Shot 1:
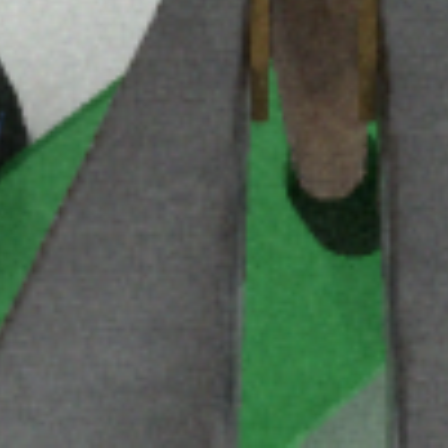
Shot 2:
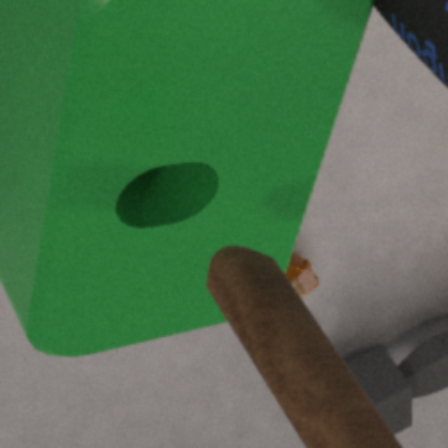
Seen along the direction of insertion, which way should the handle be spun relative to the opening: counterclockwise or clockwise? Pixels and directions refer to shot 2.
It should be spun counterclockwise.
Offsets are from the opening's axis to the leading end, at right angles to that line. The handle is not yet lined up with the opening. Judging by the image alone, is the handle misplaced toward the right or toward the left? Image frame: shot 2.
Toward the right
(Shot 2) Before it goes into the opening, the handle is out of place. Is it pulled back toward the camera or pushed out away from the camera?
Pushed out
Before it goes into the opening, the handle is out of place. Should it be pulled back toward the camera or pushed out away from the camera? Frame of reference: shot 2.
Pulled back
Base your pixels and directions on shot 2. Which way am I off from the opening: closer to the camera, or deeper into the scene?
Deeper into the scene.
